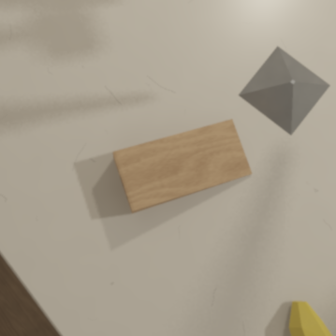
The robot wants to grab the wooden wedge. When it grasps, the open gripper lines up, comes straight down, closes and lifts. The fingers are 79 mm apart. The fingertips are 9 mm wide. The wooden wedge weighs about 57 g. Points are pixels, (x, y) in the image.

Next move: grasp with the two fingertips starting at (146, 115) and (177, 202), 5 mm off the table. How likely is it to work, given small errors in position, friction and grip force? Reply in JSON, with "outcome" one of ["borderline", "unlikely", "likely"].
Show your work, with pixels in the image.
Way in: clear.
The fingers overlap it by 18 mm from their tips.
Width at the pads: 49 mm
Once gripped, the pads press on it head-on.
Weight: about 57 g
Center of mass: (166, 169), 0 mm horizontally from the middle of where it's gripped
The pads can hold that.
Answer: {"outcome": "likely"}
